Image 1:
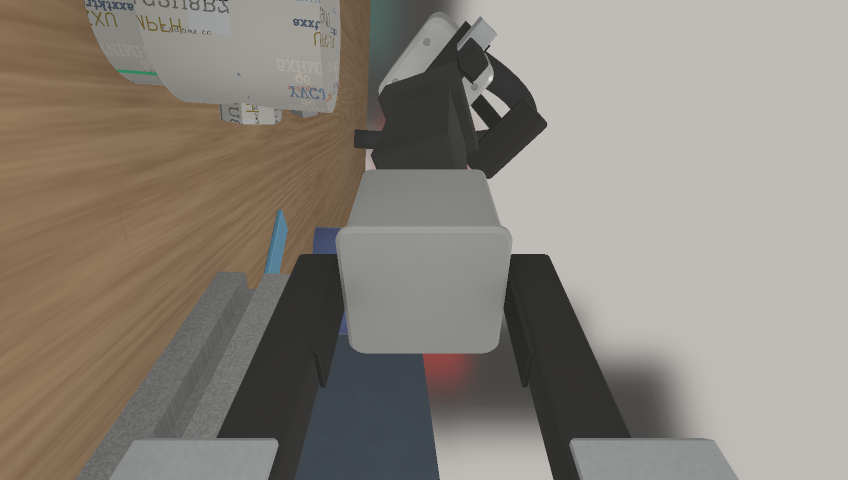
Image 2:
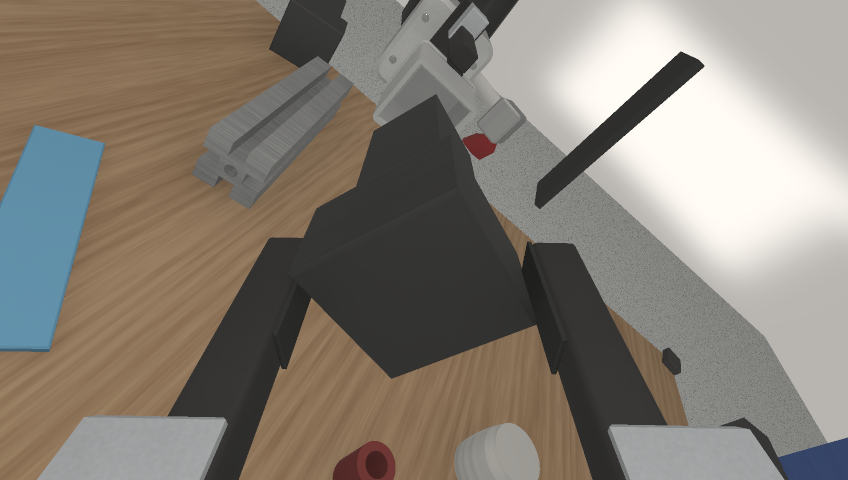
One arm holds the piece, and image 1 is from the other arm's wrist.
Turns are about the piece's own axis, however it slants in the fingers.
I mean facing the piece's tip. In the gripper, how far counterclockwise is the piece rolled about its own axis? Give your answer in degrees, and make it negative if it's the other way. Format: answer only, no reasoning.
-31
